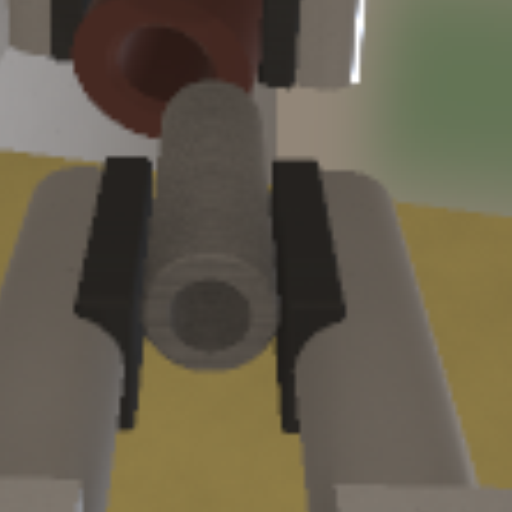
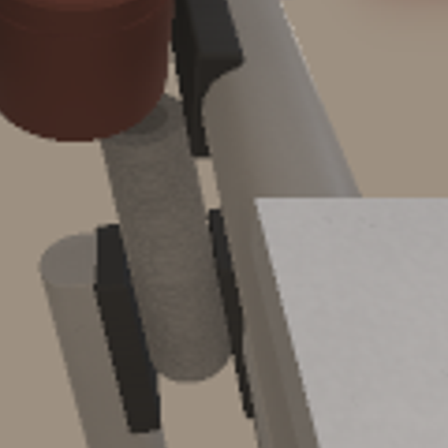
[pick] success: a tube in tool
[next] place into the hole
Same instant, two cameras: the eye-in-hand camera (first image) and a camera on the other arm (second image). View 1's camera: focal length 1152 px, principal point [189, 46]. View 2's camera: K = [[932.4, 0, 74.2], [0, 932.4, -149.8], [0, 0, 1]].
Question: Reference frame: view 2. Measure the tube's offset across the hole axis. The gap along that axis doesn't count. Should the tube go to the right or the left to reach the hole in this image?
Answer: The left
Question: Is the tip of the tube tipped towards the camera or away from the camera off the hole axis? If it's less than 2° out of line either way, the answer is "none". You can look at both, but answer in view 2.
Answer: away
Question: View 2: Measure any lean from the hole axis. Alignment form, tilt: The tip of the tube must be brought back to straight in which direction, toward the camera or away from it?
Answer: The tip must be brought back 16.6° toward the camera.
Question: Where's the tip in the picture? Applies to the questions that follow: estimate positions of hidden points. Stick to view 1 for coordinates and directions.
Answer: [212, 127]
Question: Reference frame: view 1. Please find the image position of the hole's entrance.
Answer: [160, 71]
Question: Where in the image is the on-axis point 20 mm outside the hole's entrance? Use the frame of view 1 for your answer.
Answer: [123, 162]
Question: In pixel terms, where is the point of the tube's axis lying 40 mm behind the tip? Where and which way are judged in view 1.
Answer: [210, 285]
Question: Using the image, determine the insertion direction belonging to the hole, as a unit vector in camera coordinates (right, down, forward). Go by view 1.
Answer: [0.23, -0.59, 0.77]
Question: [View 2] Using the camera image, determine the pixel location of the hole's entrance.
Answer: [74, 65]
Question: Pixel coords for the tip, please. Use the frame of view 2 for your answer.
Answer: [141, 118]
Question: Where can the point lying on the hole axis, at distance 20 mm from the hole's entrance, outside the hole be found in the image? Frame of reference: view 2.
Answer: [74, 152]
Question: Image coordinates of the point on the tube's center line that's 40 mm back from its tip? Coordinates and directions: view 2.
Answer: [185, 323]
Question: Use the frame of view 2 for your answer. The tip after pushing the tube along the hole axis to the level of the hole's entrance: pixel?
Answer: [144, 67]
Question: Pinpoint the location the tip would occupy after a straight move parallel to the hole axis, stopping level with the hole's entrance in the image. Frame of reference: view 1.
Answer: [228, 76]
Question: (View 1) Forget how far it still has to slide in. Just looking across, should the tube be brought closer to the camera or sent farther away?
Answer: farther away
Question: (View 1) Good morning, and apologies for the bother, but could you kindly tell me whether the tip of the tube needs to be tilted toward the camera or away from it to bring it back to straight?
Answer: Toward
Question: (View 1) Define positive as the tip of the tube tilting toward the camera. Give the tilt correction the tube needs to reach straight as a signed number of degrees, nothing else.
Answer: 19.9
